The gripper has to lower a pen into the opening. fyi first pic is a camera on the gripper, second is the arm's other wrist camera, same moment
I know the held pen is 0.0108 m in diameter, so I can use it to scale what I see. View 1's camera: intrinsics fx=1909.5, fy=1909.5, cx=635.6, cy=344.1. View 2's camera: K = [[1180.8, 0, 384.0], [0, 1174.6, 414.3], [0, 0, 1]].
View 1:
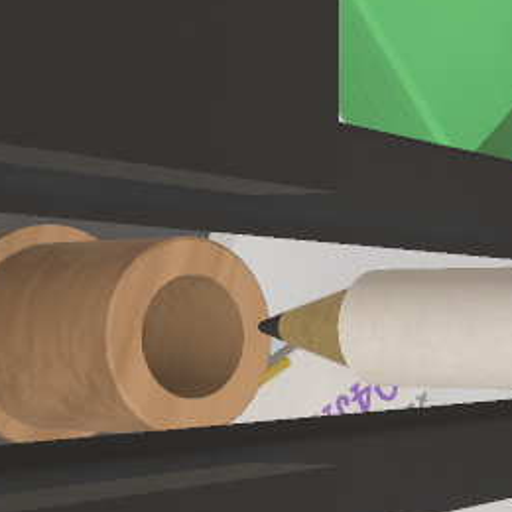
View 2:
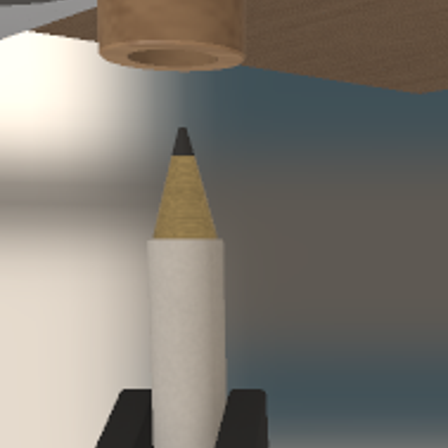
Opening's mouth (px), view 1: (193, 336)
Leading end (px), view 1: (262, 326)
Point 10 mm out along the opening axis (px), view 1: (257, 337)
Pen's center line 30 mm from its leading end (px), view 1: (500, 328)
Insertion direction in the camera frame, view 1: [-0.76, -0.01, 0.64]
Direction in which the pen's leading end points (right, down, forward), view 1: [-0.81, -0.01, 0.58]
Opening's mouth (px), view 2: (172, 58)
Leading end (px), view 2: (182, 127)
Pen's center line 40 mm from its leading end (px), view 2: (189, 406)
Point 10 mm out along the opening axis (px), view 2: (174, 131)
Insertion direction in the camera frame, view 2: [0.00, -0.99, -0.10]
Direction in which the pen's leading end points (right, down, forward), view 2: [0.00, -0.98, -0.18]
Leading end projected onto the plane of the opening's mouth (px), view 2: (181, 59)
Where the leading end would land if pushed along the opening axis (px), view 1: (203, 326)
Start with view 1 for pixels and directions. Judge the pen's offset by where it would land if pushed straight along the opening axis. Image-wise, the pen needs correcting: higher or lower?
Lower
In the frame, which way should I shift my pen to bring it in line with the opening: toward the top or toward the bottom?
bottom
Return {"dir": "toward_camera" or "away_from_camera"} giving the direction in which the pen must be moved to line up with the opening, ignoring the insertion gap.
{"dir": "toward_camera"}
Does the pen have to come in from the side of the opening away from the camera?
Yes
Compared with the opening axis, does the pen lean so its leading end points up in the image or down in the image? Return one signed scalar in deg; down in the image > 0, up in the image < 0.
0
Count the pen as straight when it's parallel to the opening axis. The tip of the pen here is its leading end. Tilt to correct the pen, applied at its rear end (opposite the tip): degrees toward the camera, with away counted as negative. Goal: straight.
5°
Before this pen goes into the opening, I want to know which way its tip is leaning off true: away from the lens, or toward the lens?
Toward the lens
